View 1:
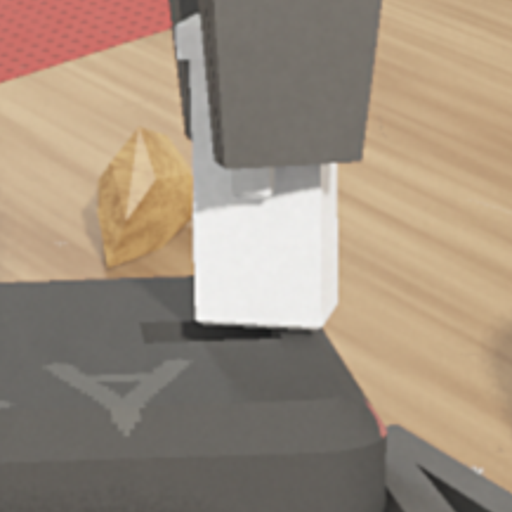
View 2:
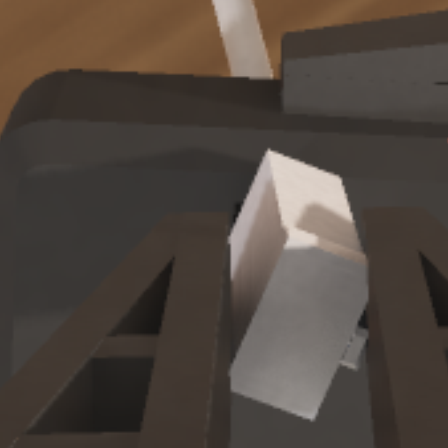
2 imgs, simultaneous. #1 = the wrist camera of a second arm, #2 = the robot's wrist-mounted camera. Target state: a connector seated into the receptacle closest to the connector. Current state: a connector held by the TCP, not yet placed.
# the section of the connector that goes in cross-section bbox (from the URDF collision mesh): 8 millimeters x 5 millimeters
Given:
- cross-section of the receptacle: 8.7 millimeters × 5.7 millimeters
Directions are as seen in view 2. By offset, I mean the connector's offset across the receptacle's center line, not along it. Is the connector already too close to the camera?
Yes
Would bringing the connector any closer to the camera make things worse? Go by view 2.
Yes
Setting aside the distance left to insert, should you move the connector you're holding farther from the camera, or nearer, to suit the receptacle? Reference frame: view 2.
Farther
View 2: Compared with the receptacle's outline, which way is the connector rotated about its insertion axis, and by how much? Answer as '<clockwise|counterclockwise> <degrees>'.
clockwise 20
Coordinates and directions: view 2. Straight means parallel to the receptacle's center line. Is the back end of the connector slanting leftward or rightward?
It slants rightward.
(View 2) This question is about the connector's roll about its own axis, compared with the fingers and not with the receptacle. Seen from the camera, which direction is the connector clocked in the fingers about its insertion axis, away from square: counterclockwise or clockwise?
clockwise
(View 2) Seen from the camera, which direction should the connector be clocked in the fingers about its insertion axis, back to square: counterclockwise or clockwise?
counterclockwise
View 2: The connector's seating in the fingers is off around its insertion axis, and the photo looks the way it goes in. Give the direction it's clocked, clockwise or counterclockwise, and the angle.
clockwise, 25°
